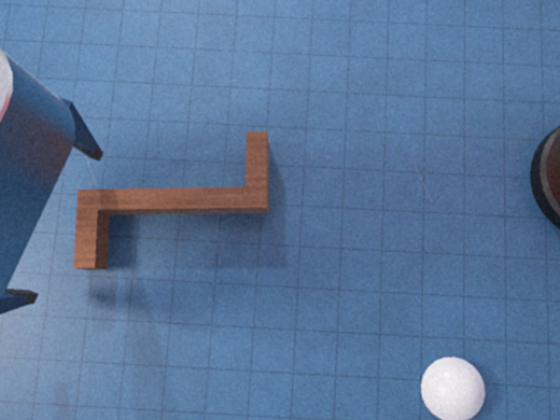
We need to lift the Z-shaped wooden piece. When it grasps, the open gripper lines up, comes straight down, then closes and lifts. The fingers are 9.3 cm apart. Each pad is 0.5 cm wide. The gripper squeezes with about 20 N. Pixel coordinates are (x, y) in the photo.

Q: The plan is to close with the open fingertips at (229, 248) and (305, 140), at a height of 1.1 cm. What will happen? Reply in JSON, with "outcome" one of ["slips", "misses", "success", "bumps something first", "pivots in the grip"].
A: {"outcome": "slips"}
